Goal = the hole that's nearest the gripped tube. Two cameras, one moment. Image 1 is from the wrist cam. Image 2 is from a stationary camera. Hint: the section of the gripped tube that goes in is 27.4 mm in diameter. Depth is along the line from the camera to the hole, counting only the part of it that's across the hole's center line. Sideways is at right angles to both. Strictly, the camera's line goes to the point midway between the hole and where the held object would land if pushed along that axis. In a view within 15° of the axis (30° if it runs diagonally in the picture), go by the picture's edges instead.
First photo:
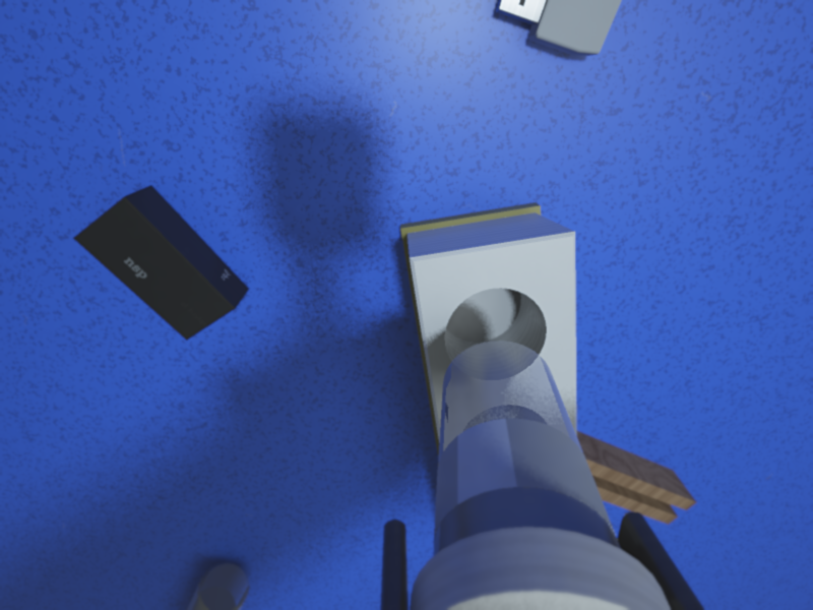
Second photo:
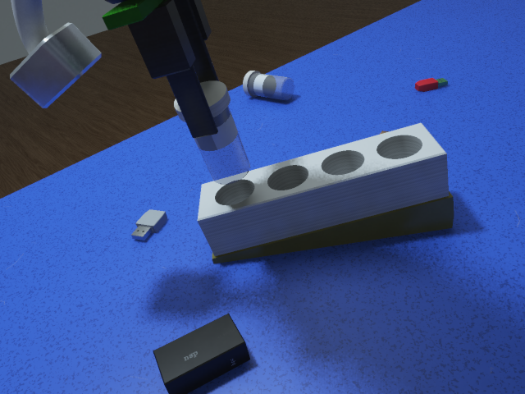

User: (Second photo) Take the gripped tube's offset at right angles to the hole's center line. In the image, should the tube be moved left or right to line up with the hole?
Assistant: Left
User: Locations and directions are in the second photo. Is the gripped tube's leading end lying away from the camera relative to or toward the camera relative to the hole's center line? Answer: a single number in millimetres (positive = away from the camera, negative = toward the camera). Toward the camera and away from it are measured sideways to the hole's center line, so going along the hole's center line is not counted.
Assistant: -5.1
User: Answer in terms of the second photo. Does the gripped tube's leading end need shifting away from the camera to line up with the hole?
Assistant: Yes
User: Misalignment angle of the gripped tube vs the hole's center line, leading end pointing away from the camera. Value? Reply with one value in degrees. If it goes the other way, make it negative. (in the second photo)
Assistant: 7.8
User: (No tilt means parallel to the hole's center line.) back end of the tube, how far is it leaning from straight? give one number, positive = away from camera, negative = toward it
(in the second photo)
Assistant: -7.8°
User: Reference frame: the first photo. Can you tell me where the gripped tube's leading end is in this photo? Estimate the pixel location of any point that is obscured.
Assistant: (497, 386)
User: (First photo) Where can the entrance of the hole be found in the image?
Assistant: (495, 336)
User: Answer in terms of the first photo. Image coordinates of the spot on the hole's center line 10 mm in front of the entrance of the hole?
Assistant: (503, 352)
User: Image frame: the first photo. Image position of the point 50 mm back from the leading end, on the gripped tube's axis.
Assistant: (529, 591)
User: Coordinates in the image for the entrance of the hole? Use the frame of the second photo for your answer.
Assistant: (234, 192)
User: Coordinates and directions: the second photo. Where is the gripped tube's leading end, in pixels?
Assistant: (231, 171)
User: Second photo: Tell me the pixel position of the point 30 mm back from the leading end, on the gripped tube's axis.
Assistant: (216, 136)
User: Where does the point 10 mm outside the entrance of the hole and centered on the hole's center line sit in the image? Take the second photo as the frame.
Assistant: (230, 180)
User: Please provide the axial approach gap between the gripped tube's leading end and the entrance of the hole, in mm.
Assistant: 19.5 mm
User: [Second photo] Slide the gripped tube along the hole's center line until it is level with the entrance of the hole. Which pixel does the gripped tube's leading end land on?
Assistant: (240, 193)
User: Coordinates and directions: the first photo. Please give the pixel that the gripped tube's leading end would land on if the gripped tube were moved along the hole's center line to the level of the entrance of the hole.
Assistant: (482, 350)
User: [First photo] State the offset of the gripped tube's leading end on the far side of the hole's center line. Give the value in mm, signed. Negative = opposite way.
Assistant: 2.7
